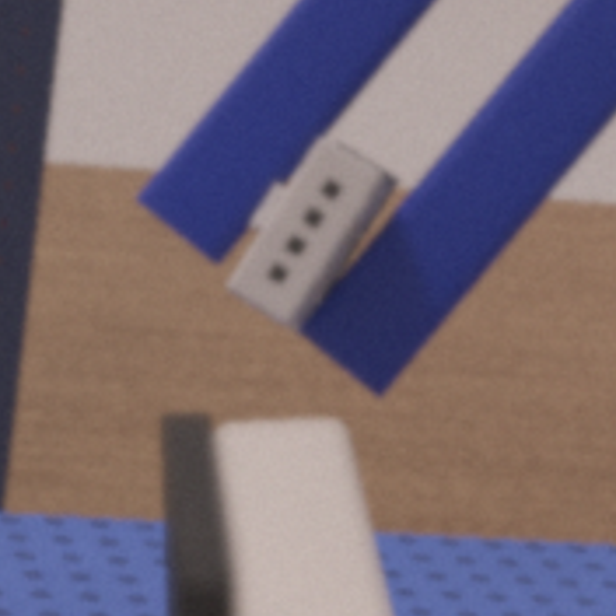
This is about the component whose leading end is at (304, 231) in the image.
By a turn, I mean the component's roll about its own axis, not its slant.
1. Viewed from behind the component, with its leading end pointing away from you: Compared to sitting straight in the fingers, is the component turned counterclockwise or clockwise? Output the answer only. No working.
clockwise
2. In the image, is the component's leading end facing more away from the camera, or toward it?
toward
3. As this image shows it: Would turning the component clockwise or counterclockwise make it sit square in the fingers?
clockwise
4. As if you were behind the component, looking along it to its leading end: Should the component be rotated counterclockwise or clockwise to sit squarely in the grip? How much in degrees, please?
7° counterclockwise
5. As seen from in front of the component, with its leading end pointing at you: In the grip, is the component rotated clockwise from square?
no
